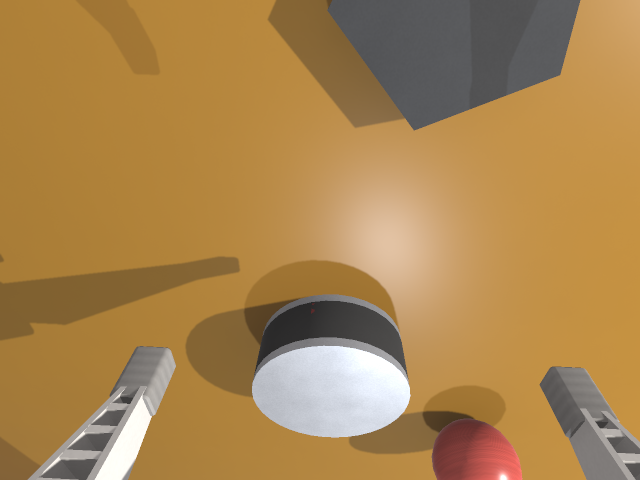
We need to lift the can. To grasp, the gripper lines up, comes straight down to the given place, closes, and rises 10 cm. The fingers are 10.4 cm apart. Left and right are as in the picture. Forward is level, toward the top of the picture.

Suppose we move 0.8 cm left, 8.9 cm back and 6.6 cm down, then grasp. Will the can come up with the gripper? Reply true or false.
true
